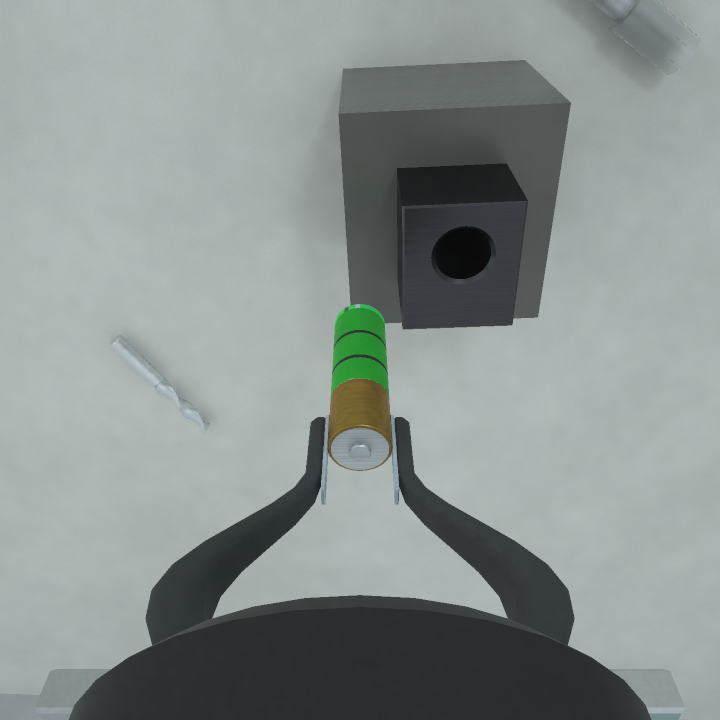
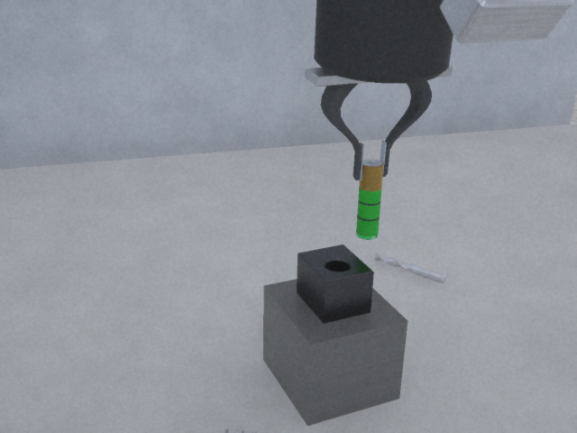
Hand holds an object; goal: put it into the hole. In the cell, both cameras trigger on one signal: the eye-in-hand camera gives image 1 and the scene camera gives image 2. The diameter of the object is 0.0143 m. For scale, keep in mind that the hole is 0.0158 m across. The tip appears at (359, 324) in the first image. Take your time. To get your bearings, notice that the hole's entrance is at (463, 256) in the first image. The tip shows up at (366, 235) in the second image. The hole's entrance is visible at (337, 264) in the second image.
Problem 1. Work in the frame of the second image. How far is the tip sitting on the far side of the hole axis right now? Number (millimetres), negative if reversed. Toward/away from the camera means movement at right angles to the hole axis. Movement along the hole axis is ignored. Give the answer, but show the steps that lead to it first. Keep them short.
The second image: tip at (366, 235), hole at (337, 264)
The first image: tip at (359, 324), hole at (463, 256)
Let g be the gap along the axis, d the offset away from the second image's camera, and s the offset to the right in the second image
s ≈ 17.1 mm
In the second image it looks 20.2 mm out along the axis: 0.88 g + 0.48 d - 0.01 s = 20.2
In the first image it looks -33.3 mm across the axis (right is positive): -0.75 d - 0.67 s = -33.3
Solving: g = 7.3 mm, d = 29.1 mm
Answer: +29.1
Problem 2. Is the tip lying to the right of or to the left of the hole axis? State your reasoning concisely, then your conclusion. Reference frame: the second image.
Tip at (366, 235), hole at (337, 264)
Gap along the axis ≈ 7.3 mm
Pushed straight in, it lands at (366, 245)
Its miss has a component of 27.1 px to the right
Scale that way ≈ 1.58 px/mm
Offset = 27.1 / 1.58 = 17.2 mm
Answer: Right
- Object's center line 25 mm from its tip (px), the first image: (359, 379)
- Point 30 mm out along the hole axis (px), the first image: (480, 314)
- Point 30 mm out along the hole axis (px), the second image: (340, 220)
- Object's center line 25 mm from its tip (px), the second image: (369, 199)
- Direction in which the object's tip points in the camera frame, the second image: [-0.02, 0.91, 0.42]
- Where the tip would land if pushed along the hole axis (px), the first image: (359, 311)
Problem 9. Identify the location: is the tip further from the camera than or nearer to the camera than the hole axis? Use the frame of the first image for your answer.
Further
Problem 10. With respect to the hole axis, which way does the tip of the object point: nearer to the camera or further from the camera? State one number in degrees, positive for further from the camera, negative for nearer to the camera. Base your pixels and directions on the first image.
0
